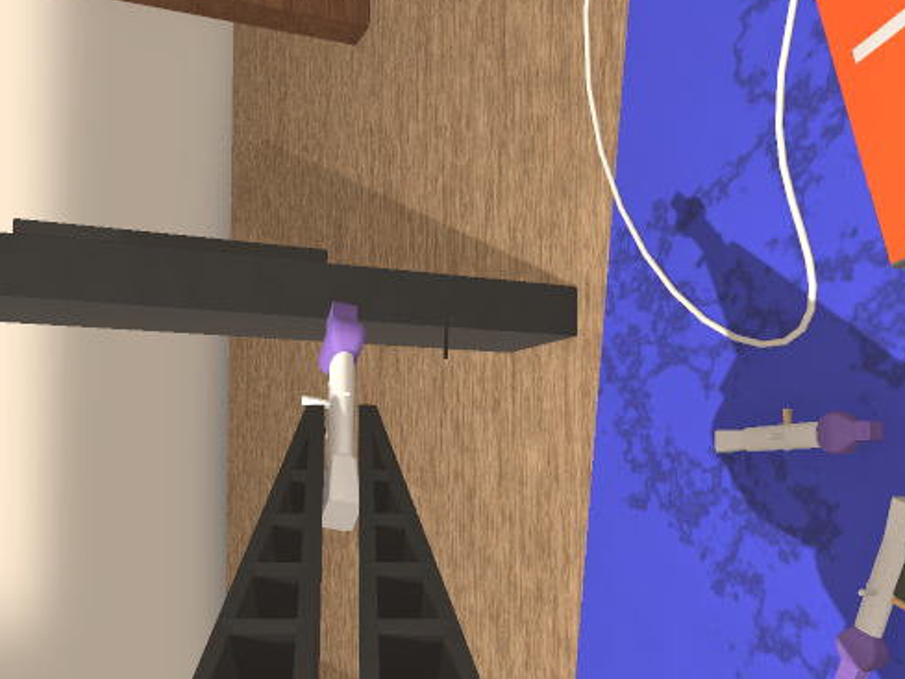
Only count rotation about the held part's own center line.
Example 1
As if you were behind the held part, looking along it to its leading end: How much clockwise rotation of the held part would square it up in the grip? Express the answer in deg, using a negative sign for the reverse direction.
-15

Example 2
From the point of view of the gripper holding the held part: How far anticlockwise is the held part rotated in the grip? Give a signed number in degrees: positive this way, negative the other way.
-15

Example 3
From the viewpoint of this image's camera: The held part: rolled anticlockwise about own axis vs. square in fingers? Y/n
no

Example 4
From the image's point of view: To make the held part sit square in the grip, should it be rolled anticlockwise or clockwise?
anticlockwise
